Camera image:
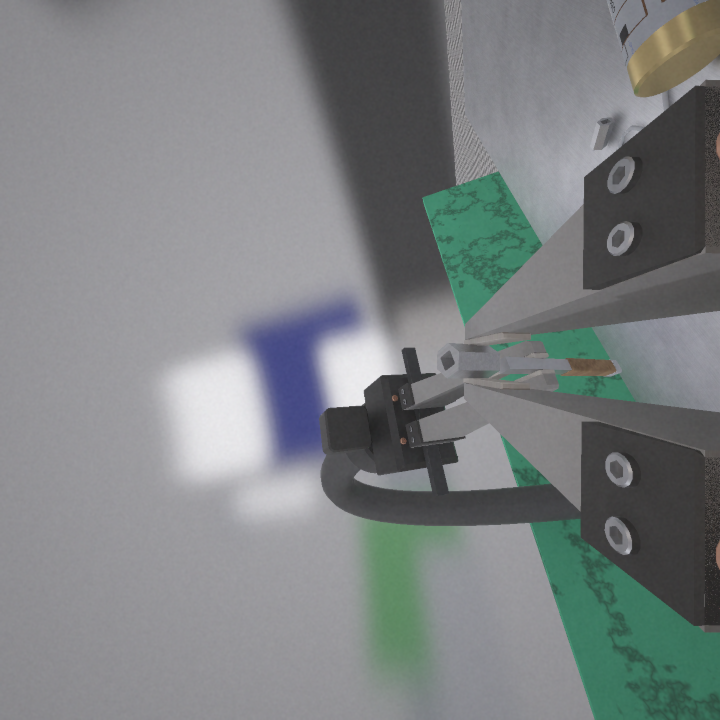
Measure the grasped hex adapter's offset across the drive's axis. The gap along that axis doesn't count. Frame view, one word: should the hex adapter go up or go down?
down

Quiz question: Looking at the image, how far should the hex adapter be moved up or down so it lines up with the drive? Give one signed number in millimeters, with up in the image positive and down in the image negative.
-1.3 mm

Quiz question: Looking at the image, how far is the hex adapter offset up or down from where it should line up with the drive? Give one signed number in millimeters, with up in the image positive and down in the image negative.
+1.3 mm

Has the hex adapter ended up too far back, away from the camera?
Yes

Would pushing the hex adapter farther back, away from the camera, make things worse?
Yes

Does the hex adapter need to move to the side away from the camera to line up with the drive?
No

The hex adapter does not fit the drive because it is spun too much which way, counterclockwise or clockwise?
counterclockwise

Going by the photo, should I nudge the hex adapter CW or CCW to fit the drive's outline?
Nudge it 3° CW.

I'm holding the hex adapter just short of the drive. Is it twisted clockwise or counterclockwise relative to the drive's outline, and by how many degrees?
Counterclockwise, 3 degrees.
